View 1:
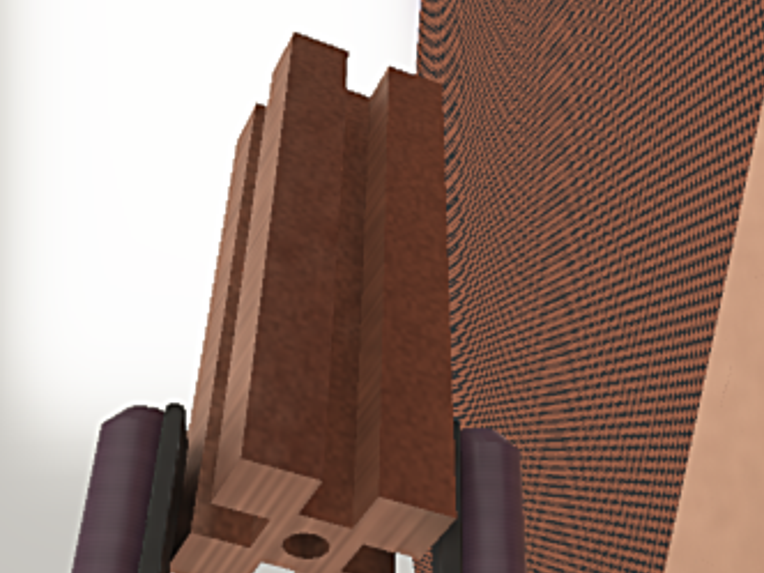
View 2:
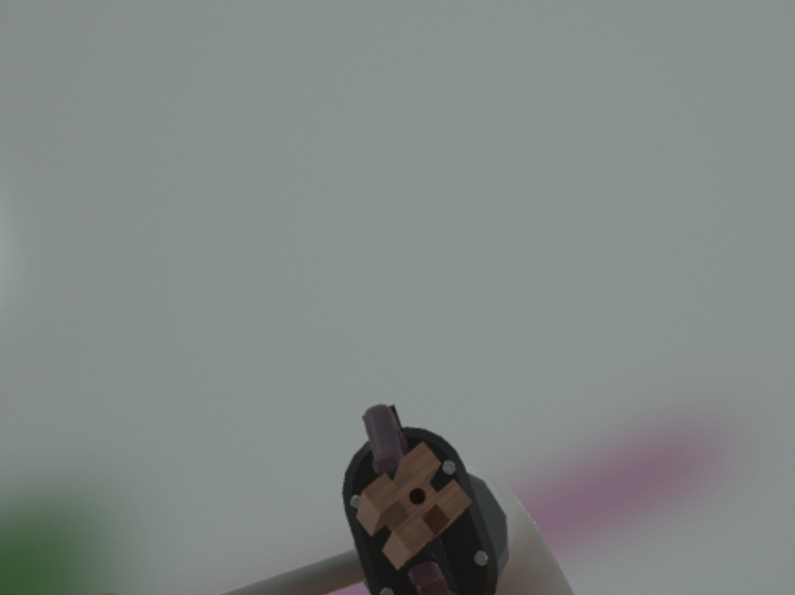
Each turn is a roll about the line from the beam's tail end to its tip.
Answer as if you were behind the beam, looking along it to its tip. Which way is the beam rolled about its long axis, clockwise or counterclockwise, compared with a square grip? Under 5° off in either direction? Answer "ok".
clockwise
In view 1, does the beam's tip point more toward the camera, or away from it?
away
